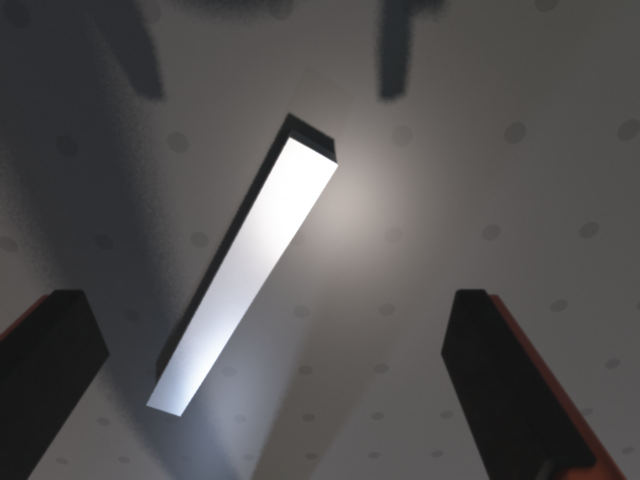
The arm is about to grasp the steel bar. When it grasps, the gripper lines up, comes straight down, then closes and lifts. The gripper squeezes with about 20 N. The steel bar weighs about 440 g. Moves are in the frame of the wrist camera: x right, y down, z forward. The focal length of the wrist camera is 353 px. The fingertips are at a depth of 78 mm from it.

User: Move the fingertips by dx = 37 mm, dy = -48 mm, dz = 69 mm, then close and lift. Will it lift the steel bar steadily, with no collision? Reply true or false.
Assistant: false

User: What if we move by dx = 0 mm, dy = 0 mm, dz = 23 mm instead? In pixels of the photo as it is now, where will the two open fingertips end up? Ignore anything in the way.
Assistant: (148, 304) and (417, 304)

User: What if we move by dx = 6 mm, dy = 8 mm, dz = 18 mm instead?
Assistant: (163, 337) and (445, 336)

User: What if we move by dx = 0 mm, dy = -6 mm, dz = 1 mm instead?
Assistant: (100, 297) and (446, 296)

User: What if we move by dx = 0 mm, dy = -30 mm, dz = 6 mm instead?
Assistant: (114, 191) and (438, 191)

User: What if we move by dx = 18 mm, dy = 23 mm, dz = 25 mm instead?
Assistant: (215, 381) and (478, 381)

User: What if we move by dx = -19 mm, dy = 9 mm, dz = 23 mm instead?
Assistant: (84, 335) and (352, 334)

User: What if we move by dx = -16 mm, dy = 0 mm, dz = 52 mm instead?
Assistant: (144, 290) and (353, 290)
